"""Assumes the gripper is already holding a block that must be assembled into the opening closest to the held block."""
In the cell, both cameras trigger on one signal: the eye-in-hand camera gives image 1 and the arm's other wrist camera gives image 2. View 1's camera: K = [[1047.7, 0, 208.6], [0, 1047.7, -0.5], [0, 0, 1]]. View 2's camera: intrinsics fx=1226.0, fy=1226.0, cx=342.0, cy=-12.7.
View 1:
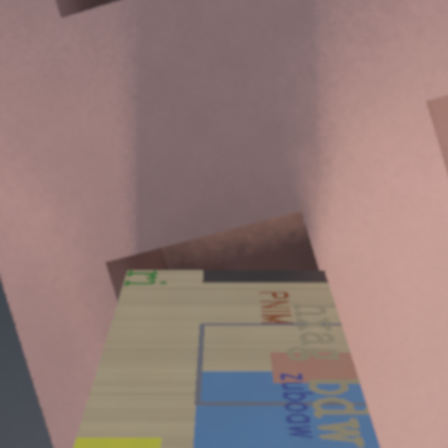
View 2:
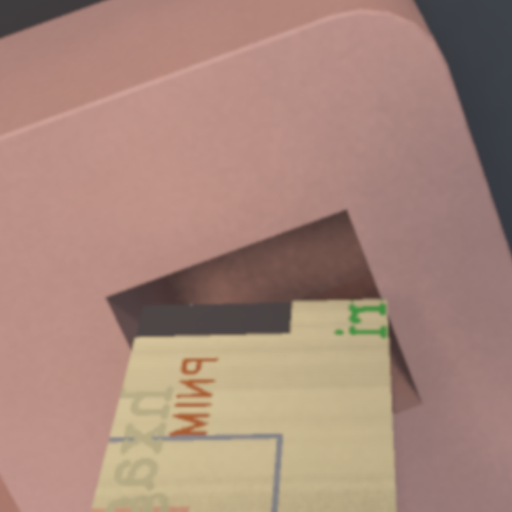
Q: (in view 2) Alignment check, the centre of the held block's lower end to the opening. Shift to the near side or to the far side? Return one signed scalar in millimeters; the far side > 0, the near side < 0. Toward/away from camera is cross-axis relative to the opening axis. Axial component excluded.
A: 1
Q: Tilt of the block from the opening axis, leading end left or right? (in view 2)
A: Right
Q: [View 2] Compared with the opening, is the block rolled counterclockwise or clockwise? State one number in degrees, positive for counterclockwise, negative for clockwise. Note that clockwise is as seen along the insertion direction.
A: -17
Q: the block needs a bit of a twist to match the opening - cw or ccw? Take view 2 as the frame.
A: ccw
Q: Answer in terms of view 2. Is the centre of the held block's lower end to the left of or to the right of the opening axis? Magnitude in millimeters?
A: 0 mm
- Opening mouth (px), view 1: (231, 335)
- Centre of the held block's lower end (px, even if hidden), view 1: (226, 365)
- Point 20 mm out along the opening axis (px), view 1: (209, 406)
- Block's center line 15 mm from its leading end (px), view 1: (226, 420)
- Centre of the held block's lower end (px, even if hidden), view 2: (271, 397)
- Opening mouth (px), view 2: (269, 352)
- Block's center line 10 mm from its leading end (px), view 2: (265, 469)
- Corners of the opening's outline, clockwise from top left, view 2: (104, 297), (346, 208), (422, 404), (197, 486)
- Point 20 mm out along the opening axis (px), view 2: (284, 485)
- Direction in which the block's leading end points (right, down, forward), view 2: [0.01, -0.37, 0.93]
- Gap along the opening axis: 8 mm
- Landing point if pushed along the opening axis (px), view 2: (266, 349)
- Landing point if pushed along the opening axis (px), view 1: (234, 339)
